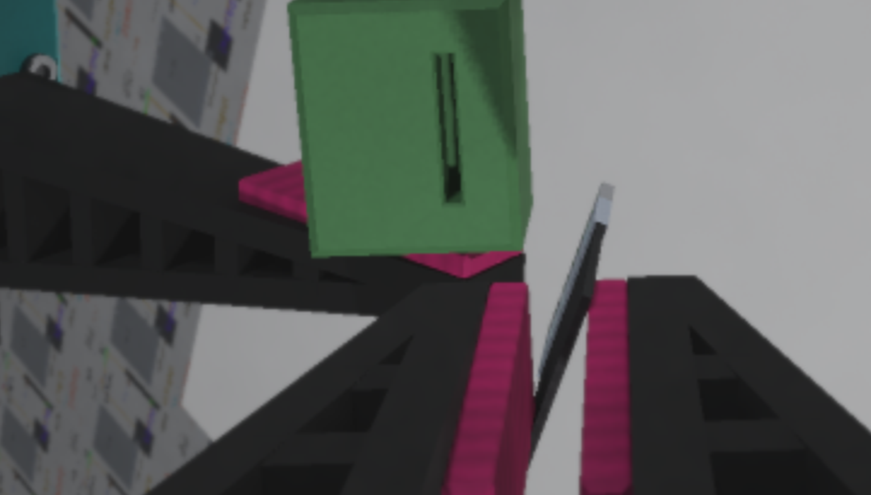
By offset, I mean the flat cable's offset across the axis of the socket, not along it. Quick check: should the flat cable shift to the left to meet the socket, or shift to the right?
It should shift to the left.
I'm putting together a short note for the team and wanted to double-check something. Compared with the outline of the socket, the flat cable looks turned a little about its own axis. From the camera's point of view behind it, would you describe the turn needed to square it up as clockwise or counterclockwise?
Counterclockwise
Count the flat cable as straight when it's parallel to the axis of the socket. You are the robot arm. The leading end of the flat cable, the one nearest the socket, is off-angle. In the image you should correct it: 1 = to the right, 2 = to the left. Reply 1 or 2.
2
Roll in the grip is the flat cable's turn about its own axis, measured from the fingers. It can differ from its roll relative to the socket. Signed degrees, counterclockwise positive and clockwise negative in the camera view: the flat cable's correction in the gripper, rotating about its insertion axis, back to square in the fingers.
21.5°
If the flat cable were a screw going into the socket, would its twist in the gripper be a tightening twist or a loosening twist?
It would be a tightening twist of 21.5 degrees.
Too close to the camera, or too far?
Too far.
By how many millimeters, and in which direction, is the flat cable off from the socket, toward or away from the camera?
3 mm away from the camera
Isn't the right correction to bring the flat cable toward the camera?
Yes
